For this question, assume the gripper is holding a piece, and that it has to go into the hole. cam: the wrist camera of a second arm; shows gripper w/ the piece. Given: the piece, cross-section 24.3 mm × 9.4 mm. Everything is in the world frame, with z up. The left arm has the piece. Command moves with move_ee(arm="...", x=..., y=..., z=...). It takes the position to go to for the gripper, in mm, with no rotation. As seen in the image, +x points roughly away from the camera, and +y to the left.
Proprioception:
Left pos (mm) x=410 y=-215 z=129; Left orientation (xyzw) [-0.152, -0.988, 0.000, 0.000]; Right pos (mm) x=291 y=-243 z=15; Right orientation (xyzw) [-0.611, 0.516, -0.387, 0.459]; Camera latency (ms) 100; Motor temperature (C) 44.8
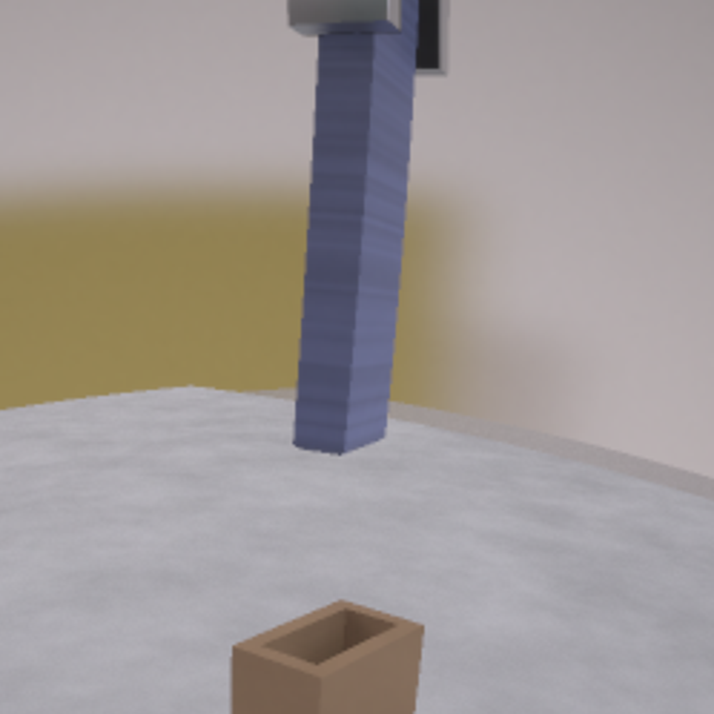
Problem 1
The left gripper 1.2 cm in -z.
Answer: move_ee(arm="left", x=410, y=-215, z=117)
